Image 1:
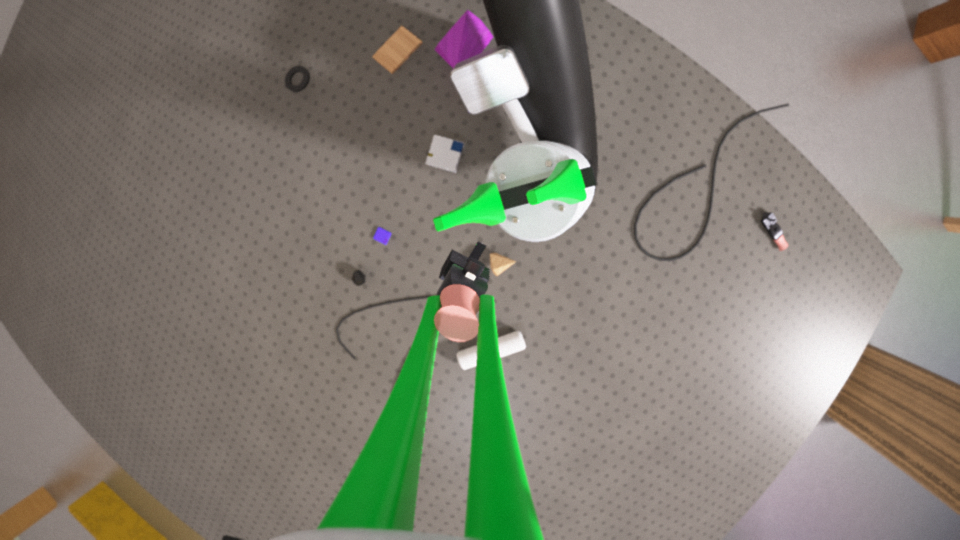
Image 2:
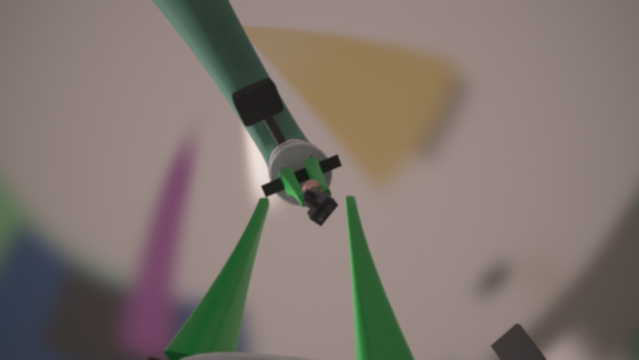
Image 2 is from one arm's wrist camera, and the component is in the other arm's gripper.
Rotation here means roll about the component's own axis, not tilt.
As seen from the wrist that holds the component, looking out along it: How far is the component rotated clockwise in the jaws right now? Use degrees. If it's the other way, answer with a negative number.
31.1
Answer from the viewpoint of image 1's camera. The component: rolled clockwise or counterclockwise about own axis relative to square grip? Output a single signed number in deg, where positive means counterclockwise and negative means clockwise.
-31.1
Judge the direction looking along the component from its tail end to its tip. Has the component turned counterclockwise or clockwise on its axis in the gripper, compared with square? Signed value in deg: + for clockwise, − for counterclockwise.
31.1
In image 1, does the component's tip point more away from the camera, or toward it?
Away
